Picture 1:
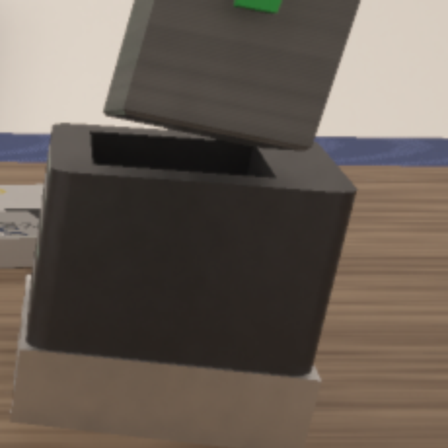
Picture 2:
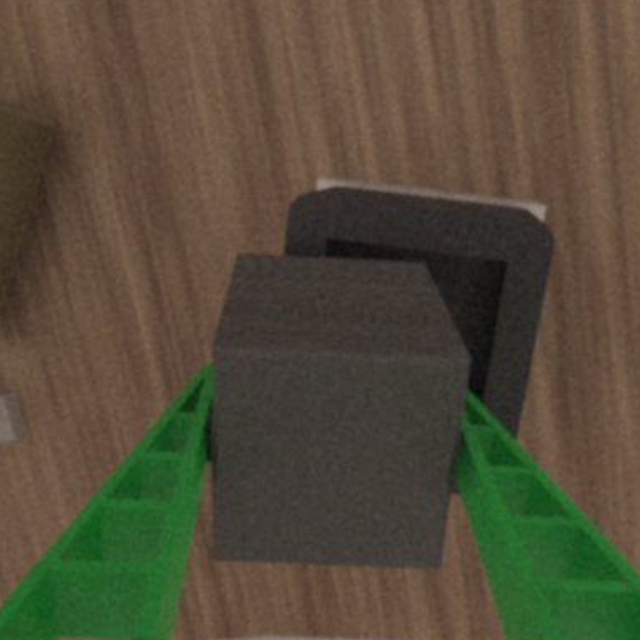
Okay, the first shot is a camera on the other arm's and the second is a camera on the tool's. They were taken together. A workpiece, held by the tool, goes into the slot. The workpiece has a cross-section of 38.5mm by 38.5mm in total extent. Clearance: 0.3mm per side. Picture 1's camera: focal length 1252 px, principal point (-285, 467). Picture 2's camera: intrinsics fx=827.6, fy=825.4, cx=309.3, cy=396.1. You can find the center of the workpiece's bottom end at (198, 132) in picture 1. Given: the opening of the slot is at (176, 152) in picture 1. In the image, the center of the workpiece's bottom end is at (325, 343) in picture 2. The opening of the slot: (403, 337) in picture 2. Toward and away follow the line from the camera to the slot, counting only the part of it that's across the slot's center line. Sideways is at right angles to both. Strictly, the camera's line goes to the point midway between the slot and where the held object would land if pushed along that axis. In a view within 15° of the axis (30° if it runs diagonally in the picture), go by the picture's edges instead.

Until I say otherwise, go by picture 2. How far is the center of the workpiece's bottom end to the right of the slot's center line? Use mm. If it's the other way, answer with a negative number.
-16.2
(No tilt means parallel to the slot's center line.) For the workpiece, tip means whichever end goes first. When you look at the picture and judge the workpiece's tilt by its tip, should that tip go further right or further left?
The tip should go further right.
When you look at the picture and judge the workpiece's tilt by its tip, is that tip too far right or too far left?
The tip is too far left.
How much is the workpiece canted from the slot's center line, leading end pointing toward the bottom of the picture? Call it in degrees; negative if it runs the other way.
-8.9
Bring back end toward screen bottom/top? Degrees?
Toward screen top, 8.9°
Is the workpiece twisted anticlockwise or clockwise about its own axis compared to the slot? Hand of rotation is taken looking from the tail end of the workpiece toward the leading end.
anticlockwise
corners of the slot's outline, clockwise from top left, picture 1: (89, 130), (254, 142), (277, 178), (92, 164)
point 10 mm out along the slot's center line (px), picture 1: (184, 109)
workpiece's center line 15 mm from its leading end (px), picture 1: (219, 62)
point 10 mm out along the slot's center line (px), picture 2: (400, 347)
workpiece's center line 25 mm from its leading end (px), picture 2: (328, 391)
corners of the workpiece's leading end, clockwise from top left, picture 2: (242, 256), (419, 265), (401, 422), (239, 415)
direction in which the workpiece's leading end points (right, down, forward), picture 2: [-0.01, -0.42, 0.91]
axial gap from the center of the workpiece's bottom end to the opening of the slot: 8.0 mm
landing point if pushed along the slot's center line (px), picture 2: (331, 335)
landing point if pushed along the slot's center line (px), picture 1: (191, 168)
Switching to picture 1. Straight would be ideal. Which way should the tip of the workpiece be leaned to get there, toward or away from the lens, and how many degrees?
Away from the lens, 12.3°
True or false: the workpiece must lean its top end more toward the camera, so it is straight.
True
